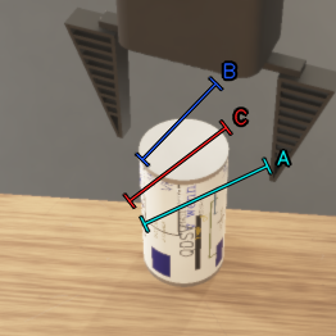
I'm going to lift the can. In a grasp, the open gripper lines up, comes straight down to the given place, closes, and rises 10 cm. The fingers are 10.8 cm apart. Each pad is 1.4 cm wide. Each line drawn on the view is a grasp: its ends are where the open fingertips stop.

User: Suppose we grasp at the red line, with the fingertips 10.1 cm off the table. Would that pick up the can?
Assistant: Yes.
